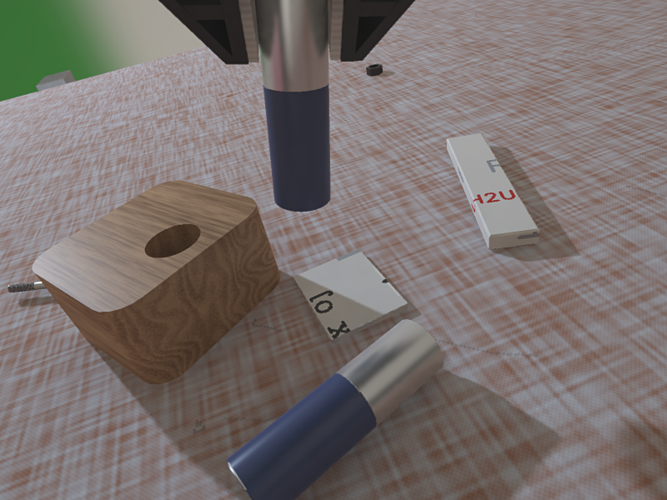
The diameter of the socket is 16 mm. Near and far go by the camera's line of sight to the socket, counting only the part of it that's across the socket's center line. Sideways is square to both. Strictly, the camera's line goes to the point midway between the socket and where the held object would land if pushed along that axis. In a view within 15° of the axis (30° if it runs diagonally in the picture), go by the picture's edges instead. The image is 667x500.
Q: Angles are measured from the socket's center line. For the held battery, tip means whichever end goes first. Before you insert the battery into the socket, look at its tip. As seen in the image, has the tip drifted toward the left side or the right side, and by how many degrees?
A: The left side, 10 degrees
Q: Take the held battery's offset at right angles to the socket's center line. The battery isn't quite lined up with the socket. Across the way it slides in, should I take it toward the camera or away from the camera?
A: away
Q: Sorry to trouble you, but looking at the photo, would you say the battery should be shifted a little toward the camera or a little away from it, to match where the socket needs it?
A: away
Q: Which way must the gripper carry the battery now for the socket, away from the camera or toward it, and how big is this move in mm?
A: Away from the camera, 17.6 mm.
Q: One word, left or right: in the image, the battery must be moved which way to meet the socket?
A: left
